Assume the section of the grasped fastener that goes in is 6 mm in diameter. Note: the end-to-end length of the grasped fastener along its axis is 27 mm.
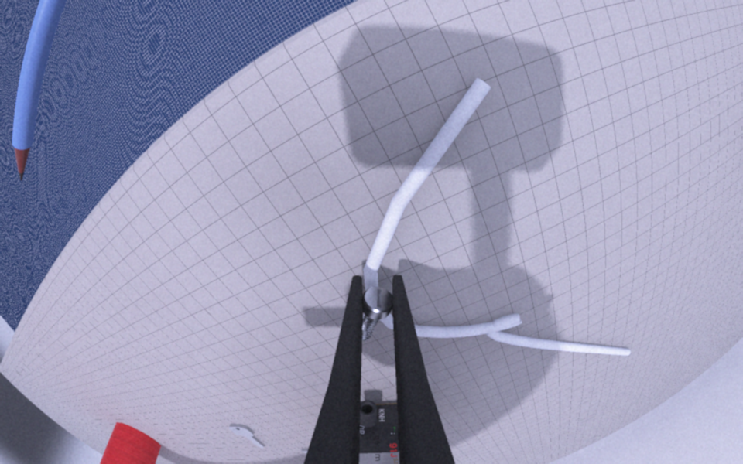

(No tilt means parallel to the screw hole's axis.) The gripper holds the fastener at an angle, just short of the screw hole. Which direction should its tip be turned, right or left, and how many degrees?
Right, 13 degrees
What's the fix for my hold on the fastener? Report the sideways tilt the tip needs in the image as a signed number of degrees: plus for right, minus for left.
13°
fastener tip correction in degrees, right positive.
13
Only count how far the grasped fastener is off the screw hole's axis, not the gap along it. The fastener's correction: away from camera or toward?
Toward the camera.
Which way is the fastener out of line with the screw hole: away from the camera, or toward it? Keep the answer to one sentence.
It is out of line away from the camera.
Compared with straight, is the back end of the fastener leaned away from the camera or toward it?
Toward the camera
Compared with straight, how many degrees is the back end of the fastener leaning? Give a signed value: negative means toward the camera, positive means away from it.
-12°
